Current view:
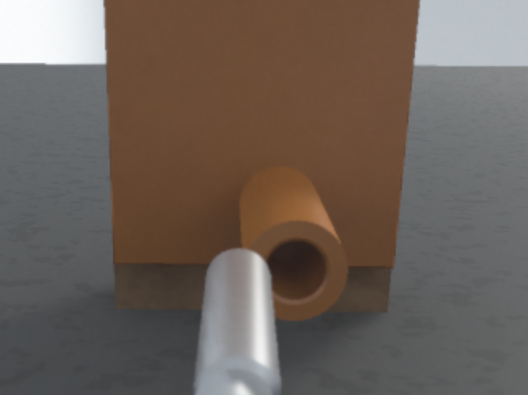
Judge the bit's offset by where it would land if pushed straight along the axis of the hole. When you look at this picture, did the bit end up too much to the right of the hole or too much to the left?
left

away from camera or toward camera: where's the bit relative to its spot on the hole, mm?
toward camera, 3.8 mm
